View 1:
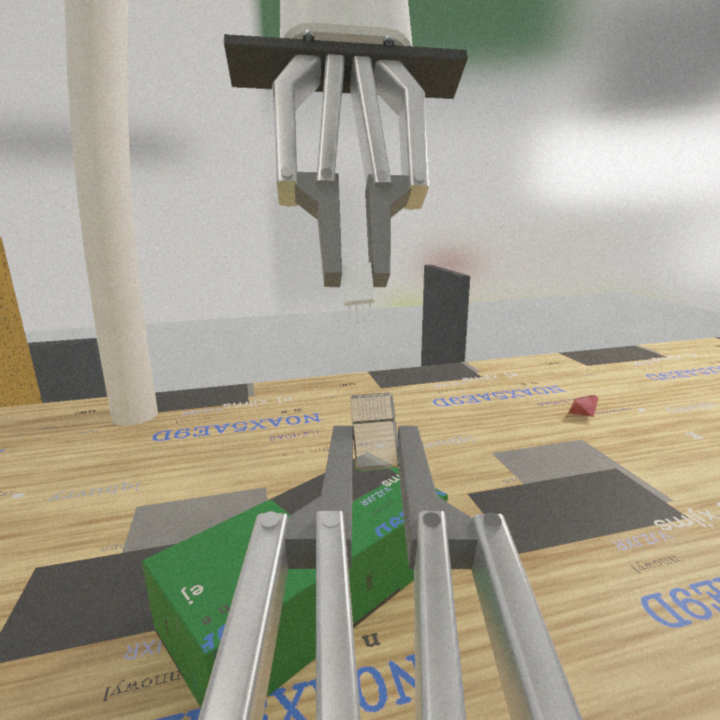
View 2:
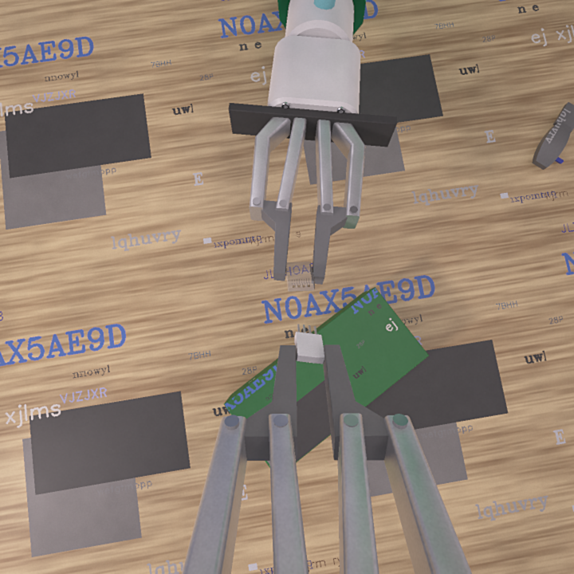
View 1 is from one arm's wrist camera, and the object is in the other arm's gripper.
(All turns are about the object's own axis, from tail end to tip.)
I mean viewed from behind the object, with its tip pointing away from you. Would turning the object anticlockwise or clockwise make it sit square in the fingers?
Anticlockwise
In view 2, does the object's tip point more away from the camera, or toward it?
Away
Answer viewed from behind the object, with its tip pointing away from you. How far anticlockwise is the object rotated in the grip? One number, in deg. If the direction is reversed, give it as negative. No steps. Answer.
-11
